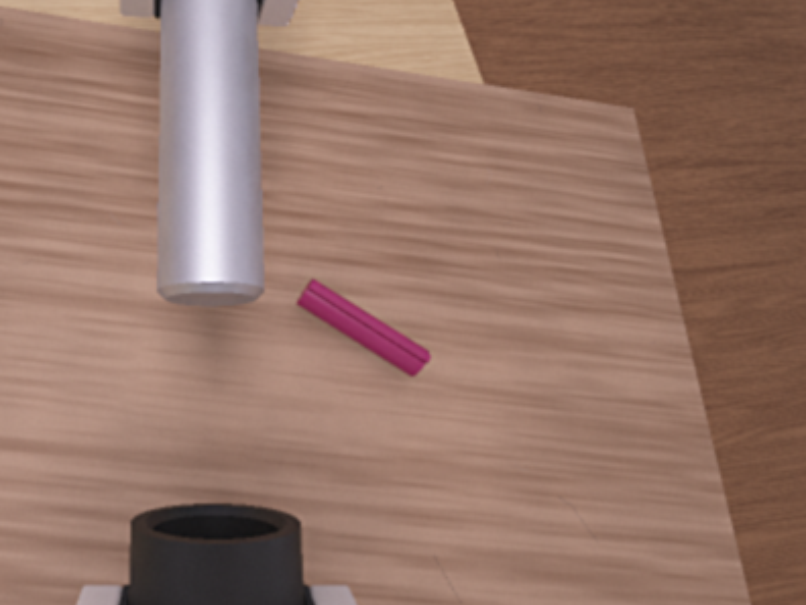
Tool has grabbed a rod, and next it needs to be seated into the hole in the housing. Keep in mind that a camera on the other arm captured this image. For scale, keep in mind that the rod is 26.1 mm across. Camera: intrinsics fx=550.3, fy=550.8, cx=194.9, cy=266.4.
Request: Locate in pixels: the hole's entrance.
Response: [215, 520]
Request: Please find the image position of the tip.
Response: [210, 299]
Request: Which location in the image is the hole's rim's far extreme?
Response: [215, 507]
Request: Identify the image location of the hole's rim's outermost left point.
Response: [152, 519]
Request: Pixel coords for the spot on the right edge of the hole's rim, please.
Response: [278, 520]
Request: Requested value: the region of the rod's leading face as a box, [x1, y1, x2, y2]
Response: [165, 292, 256, 306]
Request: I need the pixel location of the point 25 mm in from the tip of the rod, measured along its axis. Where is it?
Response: [210, 201]
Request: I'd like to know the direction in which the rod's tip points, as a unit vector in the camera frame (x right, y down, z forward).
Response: [0.00, 0.98, -0.21]
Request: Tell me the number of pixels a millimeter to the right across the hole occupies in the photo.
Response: 4.1
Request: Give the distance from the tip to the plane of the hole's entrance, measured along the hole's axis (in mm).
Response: 52.3
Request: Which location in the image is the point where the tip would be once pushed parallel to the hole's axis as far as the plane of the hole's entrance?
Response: [212, 533]
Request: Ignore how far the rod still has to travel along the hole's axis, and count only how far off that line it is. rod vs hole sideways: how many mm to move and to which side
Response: 0.8 mm, right
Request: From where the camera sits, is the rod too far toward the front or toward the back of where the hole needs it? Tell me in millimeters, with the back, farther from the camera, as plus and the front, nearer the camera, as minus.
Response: -12.1 mm
